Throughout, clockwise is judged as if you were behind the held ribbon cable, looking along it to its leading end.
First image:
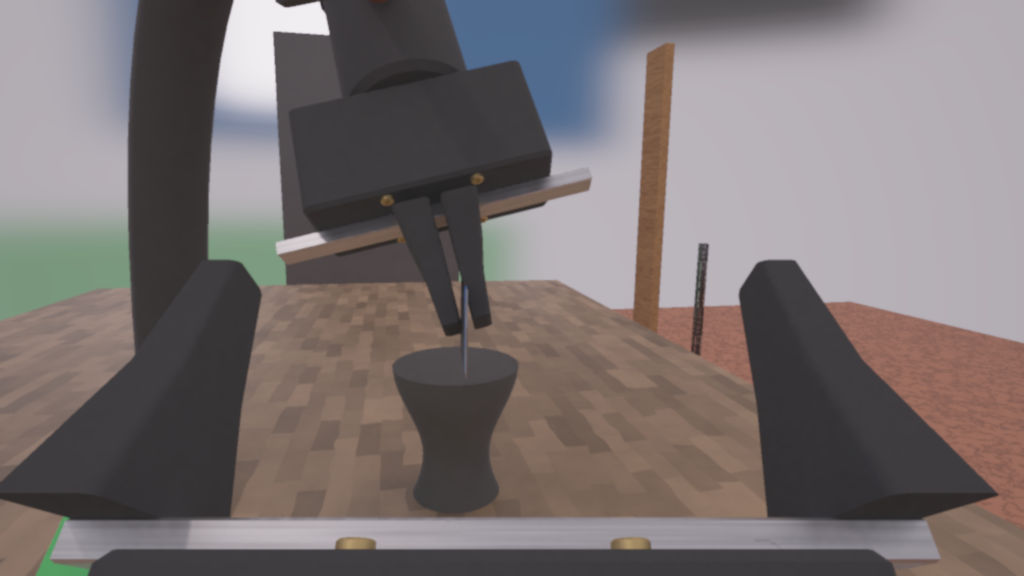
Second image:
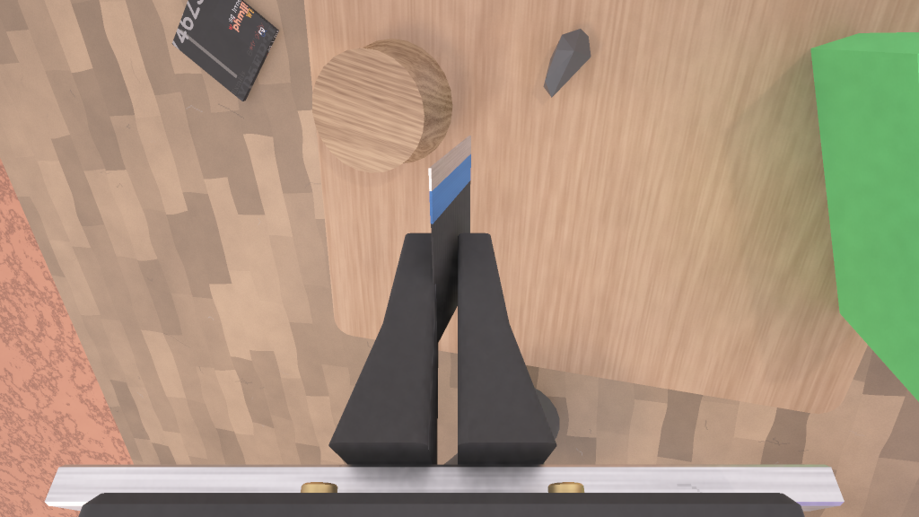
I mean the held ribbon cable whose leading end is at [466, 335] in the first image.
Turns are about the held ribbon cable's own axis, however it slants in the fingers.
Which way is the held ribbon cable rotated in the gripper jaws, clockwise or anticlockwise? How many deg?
Anticlockwise, 15°
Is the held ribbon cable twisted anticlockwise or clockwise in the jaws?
Anticlockwise
